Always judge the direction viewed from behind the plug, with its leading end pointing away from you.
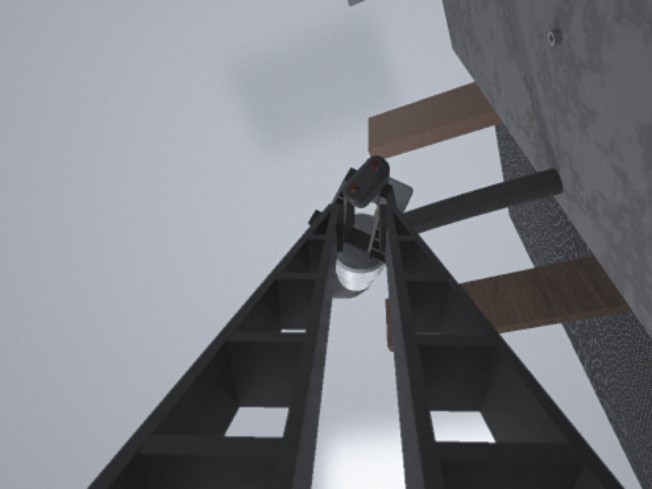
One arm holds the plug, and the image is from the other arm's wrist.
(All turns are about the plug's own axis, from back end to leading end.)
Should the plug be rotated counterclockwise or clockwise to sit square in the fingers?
Clockwise
